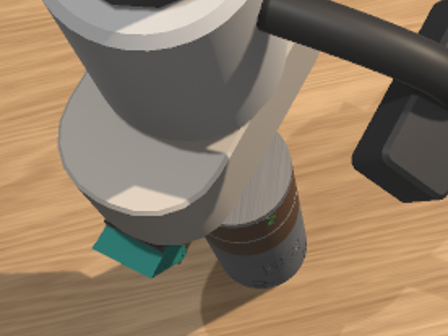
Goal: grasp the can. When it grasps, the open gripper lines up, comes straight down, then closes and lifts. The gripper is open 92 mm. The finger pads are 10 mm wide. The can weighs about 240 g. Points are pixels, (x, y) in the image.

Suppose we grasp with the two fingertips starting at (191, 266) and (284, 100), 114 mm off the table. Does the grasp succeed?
Yes
